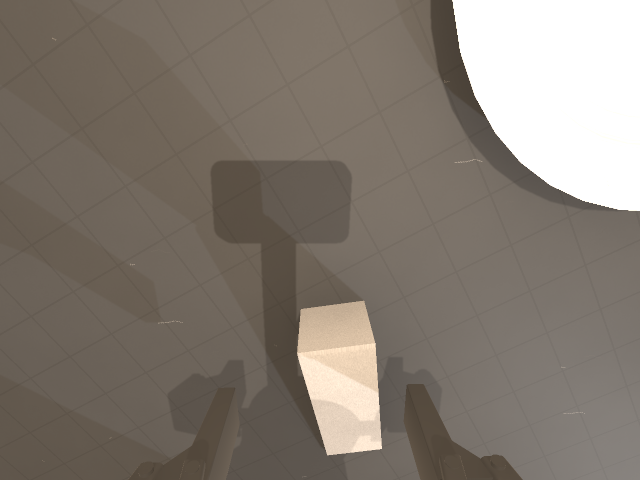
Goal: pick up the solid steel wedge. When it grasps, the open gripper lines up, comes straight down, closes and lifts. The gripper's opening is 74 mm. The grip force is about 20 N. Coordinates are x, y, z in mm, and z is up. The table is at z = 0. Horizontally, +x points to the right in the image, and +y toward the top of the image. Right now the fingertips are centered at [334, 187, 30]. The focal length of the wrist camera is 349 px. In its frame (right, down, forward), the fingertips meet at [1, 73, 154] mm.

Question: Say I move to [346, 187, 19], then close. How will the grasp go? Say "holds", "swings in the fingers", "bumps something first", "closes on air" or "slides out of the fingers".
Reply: holds

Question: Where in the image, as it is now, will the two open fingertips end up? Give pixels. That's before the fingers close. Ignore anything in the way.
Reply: [268, 387] and [424, 384]

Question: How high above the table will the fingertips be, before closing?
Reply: 19 mm

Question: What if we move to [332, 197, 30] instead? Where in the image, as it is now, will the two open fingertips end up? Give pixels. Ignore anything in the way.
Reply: [231, 388] and [402, 385]
